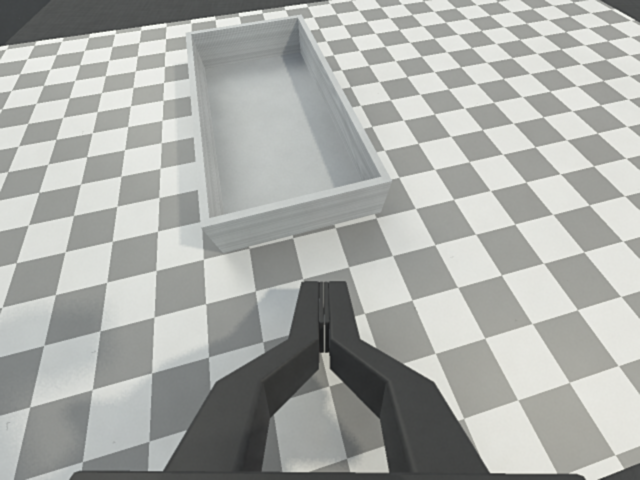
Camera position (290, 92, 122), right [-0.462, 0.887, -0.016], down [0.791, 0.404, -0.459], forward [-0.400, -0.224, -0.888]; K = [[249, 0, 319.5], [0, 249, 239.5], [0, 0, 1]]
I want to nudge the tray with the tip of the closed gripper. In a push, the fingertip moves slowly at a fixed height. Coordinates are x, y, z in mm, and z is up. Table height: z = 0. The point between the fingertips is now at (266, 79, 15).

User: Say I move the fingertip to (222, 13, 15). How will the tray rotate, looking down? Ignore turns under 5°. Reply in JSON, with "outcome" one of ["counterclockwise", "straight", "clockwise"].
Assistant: {"outcome": "clockwise"}
